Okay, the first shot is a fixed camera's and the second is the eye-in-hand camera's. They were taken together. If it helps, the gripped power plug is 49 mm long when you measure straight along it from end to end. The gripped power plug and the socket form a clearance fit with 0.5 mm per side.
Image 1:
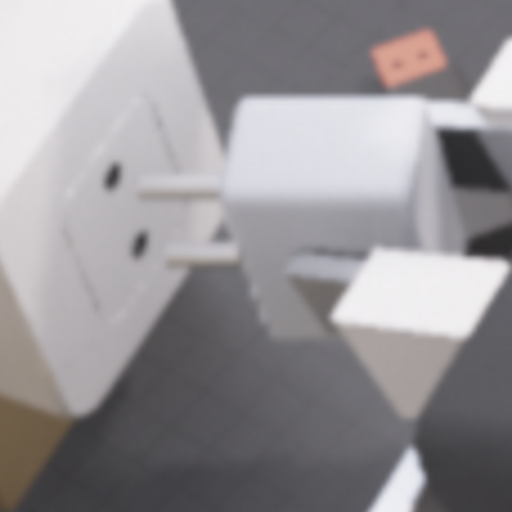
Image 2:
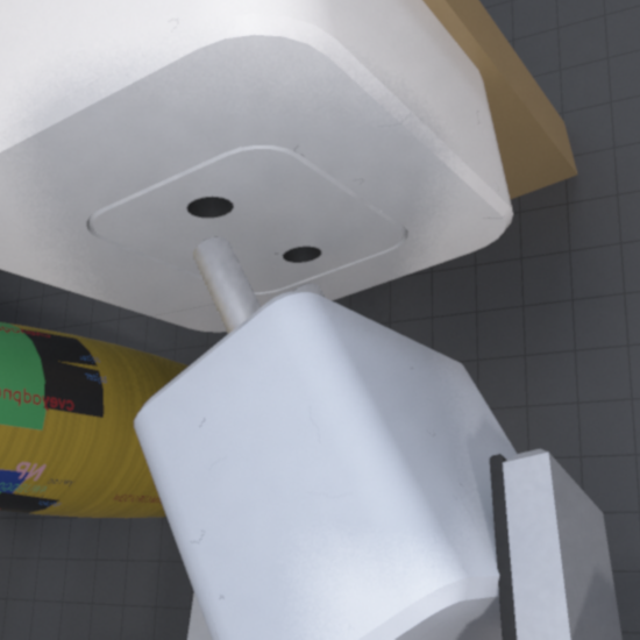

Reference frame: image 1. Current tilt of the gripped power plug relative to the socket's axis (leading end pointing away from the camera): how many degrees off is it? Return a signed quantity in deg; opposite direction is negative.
-9.7
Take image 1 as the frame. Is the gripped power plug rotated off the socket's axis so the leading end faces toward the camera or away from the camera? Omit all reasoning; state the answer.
Toward
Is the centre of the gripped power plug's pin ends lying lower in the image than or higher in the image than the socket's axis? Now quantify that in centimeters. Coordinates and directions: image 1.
Lower, 0.02 cm
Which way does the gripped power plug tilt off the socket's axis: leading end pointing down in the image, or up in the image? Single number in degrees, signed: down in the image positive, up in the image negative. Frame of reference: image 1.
18.4
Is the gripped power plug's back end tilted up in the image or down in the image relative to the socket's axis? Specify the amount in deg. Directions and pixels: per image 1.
Up, 18.4 degrees
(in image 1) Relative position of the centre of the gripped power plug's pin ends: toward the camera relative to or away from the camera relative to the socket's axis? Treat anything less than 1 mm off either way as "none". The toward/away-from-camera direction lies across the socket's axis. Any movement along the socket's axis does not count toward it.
none
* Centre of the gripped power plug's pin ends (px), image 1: [151, 220]
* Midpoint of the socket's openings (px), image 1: [126, 211]
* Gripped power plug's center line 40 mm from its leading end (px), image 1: [386, 220]
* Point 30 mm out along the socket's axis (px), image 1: [281, 264]
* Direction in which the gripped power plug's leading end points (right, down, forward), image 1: [-0.99, 0.00, 0.10]
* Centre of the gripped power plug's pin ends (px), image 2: [260, 271]
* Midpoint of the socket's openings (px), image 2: [259, 233]
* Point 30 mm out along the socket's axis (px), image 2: [286, 471]
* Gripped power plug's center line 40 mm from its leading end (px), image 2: [408, 565]
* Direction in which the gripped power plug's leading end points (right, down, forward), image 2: [-0.45, -0.76, 0.47]
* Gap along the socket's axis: 0.52 cm
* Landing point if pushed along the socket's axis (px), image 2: [256, 233]
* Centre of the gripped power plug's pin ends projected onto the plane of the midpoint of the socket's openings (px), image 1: [125, 211]
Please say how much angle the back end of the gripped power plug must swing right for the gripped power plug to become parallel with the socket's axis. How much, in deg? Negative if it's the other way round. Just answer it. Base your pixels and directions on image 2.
-16.6
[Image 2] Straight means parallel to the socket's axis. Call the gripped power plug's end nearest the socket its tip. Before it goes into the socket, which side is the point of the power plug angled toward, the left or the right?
It's angled toward the left.
